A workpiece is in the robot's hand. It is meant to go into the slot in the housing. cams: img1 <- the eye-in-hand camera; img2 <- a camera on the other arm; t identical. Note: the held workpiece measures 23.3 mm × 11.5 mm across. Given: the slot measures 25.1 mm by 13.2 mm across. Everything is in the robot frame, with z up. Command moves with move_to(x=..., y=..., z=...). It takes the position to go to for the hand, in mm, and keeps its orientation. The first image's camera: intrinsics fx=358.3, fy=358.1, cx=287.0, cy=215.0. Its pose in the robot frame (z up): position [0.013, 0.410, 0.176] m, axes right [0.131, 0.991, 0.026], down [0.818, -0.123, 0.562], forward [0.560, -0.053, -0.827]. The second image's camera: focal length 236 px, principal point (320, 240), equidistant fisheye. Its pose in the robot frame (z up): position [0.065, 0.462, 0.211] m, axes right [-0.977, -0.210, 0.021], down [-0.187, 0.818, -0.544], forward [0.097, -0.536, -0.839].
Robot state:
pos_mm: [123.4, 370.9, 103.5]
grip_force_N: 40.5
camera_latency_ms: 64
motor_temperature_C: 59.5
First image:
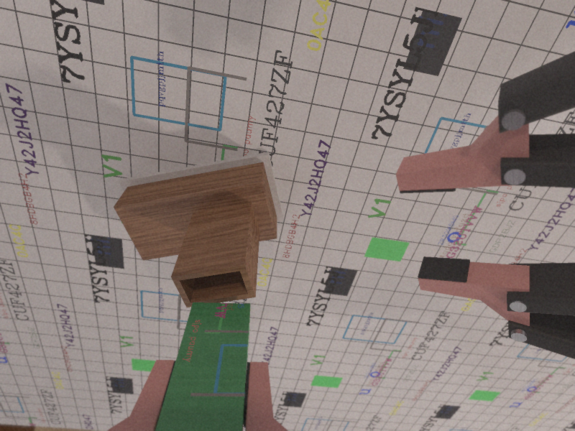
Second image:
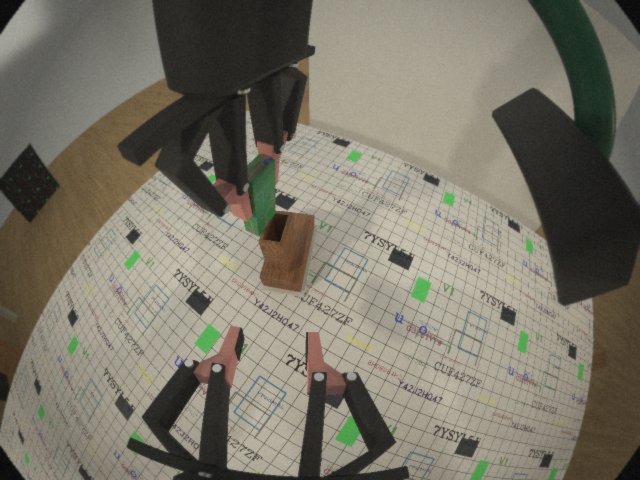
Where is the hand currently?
[123.4, 370.9, 103.5]

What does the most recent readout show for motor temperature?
59.5 C

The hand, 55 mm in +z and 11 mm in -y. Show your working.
Now at [123.4, 370.9, 103.5]
Move by [0.0, -11.0, 55.0]
x: 123.4 + 0.0 = 123.4
y: 370.9 - 11.0 = 359.9
z: 103.5 + 55.0 = 158.5
=> move_to(x=123.4, y=359.9, z=158.5)

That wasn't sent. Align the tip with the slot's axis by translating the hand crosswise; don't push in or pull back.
move_to(x=112.5, y=369.7, z=103.5)
